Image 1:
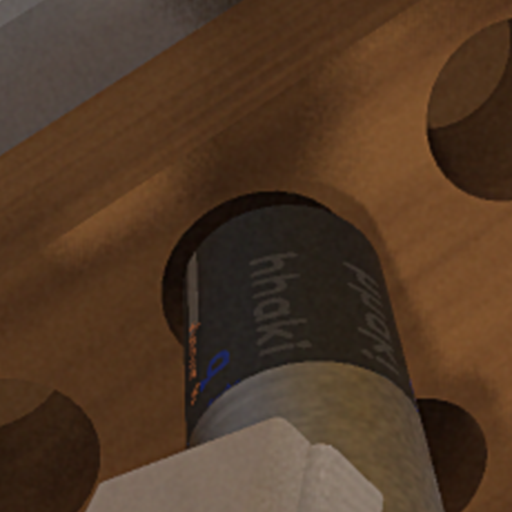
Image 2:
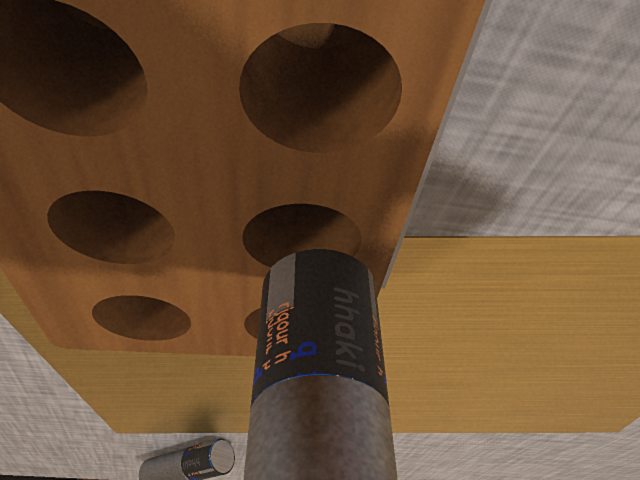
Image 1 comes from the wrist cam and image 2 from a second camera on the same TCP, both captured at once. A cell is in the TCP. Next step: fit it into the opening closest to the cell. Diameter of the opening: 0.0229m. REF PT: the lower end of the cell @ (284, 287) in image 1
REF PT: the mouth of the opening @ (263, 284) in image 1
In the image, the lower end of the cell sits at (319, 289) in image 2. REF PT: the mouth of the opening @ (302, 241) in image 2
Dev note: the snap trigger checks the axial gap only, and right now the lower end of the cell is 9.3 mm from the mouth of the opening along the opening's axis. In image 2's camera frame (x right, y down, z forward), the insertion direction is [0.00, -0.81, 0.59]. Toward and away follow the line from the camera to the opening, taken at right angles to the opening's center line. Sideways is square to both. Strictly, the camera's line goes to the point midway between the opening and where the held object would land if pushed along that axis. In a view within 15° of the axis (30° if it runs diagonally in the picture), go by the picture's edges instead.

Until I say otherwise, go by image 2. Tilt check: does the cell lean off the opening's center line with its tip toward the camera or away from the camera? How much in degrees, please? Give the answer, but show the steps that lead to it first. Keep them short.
If it were straight, the cell would be seen about 59° from end-on
It's seen about 46° from end-on
Its tail end leans 59 - 46 = 13° toward the camera, so its tip points away from the camera
Answer: away, 13 degrees
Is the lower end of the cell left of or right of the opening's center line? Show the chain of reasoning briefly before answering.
Tip at (319, 289), opening at (302, 241)
Gap along the axis ≈ 9.3 mm
Pushed straight in, it lands at (319, 248)
Its miss has a component of 17.1 px right
Scale that way ≈ 5.16 px/mm
Offset = 17.1 / 5.16 = 3.3 mm
Answer: right
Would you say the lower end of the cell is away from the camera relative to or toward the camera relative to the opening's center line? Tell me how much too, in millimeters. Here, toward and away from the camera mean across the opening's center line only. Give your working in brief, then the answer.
Image 2: tip at (319, 289), opening at (302, 241)
Image 1: tip at (284, 287), opening at (263, 284)
Let g be the gap along the axis, d the offset away from image 2's camera, and s the offset to the right in image 2
s ≈ 3.3 mm
In image 2 it looks 8.9 mm out along the axis: 0.81 g + 0.58 d - 0.01 s = 8.9
In image 1 it looks 1.7 mm across the axis (right is positive): 0.99 d - 0.17 s = 1.7
Solving: g = 9.4 mm, d = 2.3 mm
Answer: away, 2.3 mm
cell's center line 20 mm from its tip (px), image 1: (301, 407)
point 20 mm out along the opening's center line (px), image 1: (314, 368)
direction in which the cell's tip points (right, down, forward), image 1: [-0.24, -0.53, 0.81]
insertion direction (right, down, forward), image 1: [-0.43, -0.40, 0.81]
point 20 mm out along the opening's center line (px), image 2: (300, 336)
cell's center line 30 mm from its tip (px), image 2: (320, 438)
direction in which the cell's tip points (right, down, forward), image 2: [-0.01, -0.65, 0.76]
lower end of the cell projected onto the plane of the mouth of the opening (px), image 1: (262, 252)
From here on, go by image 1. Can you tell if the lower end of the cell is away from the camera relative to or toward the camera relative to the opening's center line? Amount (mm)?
toward, 3.6 mm
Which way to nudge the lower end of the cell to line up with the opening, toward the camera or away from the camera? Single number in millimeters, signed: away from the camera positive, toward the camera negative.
3.6
